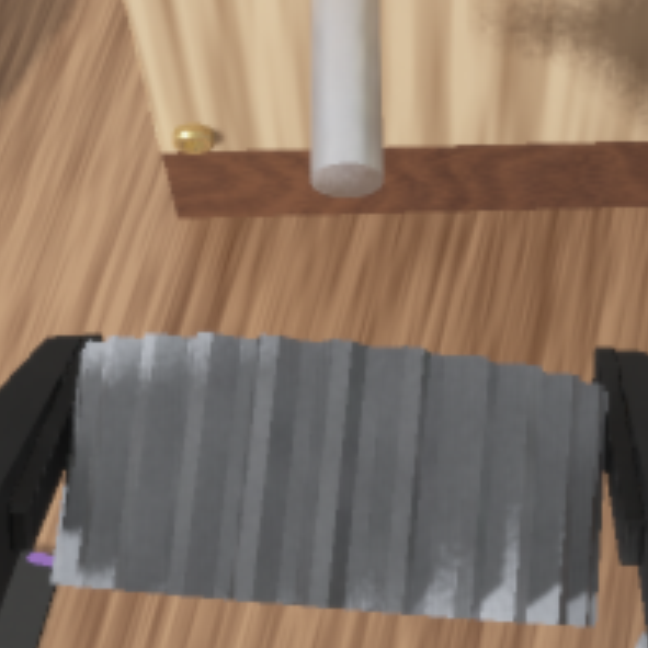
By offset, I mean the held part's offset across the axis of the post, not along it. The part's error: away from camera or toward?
Toward the camera.
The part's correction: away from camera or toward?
Away from the camera.
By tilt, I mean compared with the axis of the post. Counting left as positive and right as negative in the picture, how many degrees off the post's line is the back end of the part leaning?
6°
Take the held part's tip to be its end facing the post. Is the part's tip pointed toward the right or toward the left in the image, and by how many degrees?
Toward the right, 6°
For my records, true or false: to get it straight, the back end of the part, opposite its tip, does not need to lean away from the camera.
True
